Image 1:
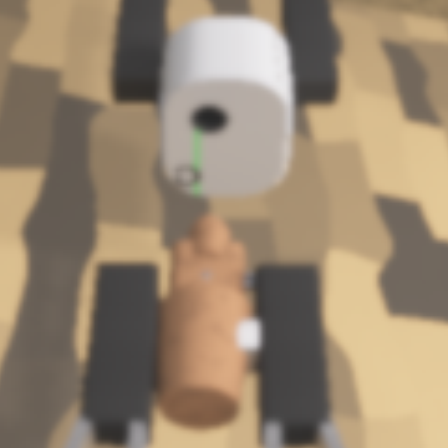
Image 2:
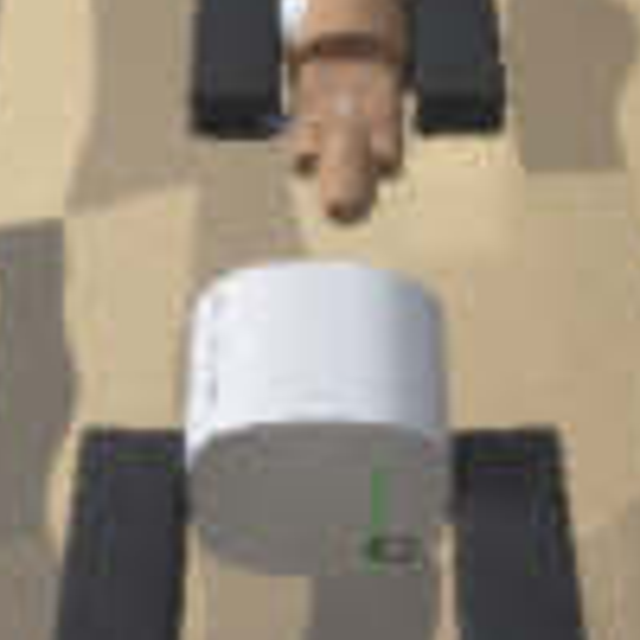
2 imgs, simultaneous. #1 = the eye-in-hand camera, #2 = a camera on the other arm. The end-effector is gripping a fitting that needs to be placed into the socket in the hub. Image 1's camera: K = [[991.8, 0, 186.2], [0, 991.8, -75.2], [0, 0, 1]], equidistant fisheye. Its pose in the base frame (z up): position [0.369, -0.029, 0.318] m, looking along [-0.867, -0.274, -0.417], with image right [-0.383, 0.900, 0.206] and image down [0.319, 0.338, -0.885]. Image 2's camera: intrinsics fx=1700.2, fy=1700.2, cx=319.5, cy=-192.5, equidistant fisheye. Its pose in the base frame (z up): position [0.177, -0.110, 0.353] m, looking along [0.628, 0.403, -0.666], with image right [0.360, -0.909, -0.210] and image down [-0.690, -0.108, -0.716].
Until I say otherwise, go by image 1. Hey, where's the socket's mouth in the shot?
[209, 119]
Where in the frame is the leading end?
[209, 225]
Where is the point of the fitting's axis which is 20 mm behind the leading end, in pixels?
[203, 322]
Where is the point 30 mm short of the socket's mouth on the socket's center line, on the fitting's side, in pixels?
[207, 255]
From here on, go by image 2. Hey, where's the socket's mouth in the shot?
[351, 322]
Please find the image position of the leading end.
[346, 213]
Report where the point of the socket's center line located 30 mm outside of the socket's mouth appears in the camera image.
[347, 75]
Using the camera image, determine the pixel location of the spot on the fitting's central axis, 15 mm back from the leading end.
[349, 97]
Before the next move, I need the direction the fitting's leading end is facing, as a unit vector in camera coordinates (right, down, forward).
[-0.03, 0.64, -0.76]
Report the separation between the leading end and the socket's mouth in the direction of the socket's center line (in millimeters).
18
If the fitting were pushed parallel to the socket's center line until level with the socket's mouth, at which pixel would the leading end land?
[348, 363]
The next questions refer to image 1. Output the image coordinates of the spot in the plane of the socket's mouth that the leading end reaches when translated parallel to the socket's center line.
[209, 149]
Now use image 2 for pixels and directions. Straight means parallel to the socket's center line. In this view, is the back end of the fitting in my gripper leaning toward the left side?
No
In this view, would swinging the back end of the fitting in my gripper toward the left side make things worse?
No
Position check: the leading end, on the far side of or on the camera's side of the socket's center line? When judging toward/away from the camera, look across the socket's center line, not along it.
Far side
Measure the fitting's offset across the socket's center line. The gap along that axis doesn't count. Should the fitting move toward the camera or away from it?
toward
